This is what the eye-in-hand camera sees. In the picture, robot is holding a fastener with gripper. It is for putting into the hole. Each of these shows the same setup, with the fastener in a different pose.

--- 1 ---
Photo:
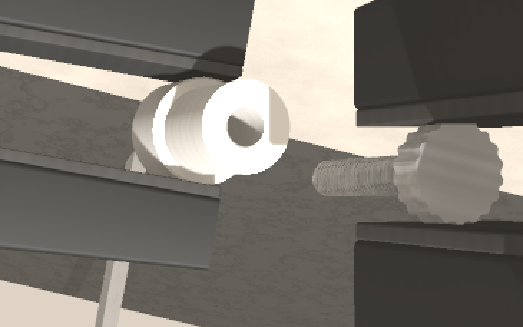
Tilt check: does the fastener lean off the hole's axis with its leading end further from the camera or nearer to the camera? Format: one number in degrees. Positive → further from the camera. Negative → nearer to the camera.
-4
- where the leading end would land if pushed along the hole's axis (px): (247, 178)
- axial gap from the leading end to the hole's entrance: 21 mm

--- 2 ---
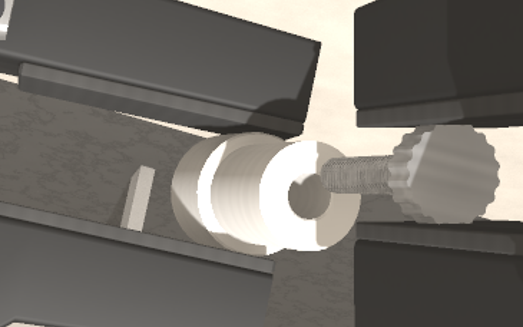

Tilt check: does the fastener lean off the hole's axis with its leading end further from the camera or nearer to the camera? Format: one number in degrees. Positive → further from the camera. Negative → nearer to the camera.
0
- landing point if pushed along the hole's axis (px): (334, 175)
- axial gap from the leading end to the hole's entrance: 0 mm
